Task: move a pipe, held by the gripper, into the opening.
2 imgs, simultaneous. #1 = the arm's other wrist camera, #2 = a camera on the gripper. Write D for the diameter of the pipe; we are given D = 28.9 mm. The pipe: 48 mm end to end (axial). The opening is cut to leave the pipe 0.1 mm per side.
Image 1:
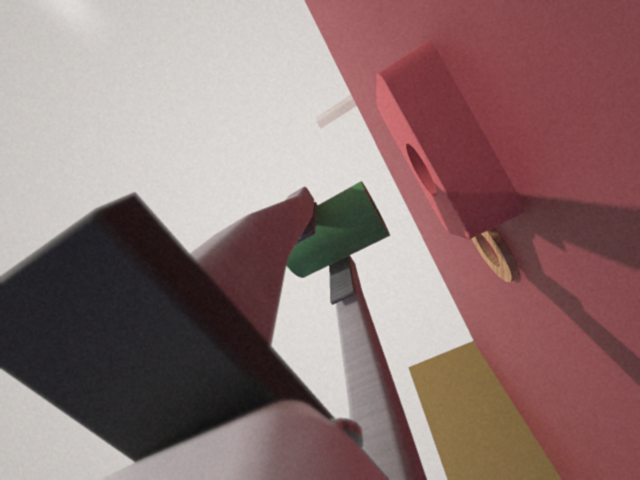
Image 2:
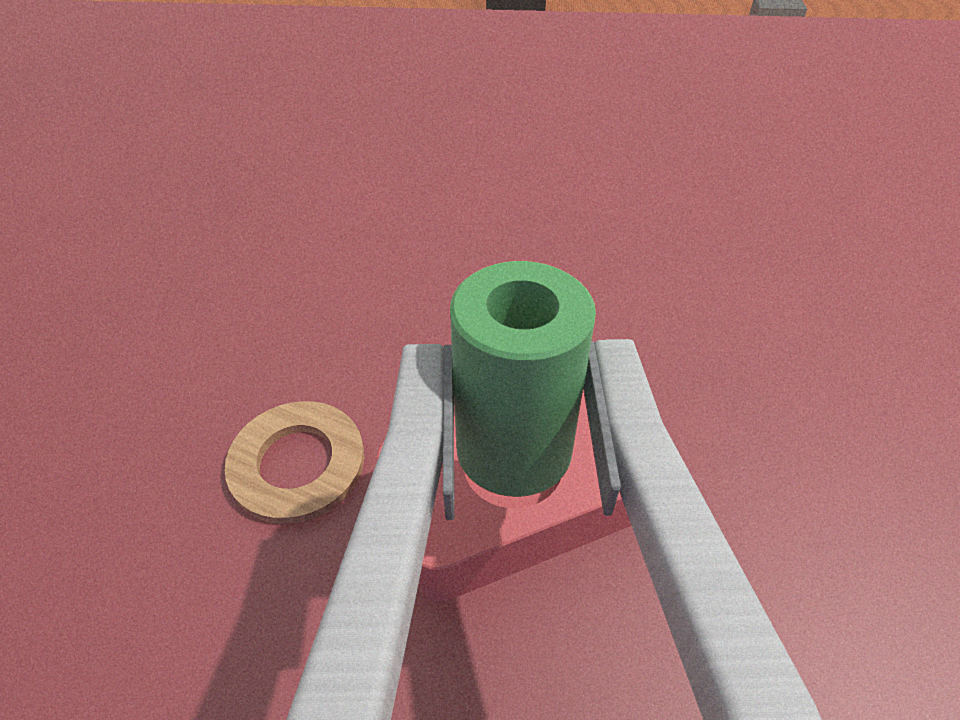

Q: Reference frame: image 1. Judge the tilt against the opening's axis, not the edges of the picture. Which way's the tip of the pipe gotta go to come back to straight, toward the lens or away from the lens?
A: Away

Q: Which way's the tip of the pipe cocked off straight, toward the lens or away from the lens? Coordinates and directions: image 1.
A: Toward

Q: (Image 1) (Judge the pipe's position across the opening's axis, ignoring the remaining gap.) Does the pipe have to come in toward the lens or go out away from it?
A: out

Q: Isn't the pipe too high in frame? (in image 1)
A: No
